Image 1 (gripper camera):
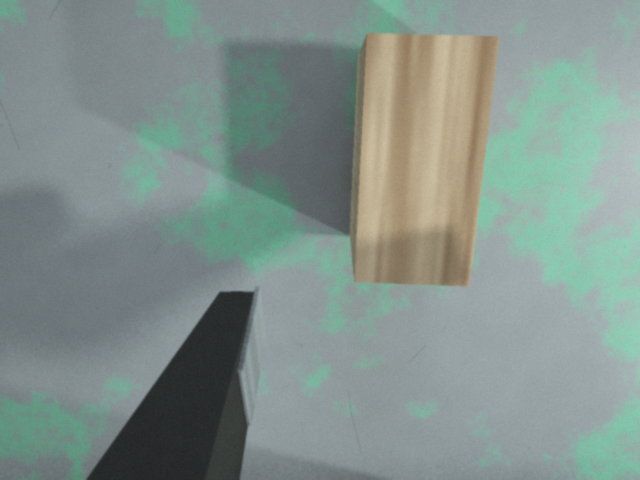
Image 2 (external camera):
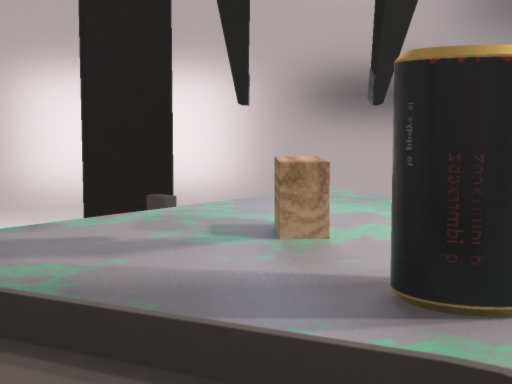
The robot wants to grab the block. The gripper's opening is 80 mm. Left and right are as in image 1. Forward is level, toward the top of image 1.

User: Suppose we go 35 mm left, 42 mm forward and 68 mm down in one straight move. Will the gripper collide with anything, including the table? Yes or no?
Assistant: Yes
